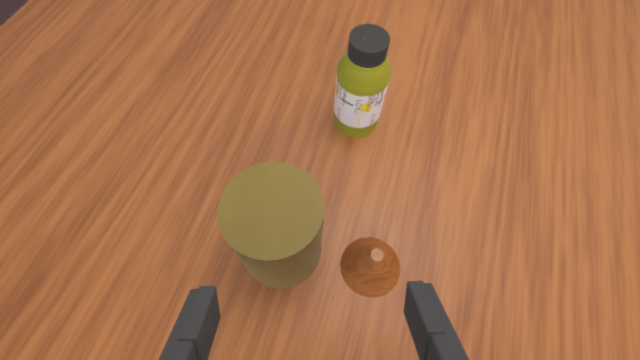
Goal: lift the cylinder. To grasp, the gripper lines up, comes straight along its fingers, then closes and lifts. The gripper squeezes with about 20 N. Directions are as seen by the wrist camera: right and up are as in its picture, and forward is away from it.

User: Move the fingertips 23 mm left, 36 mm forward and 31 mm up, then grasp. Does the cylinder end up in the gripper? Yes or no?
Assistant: Yes
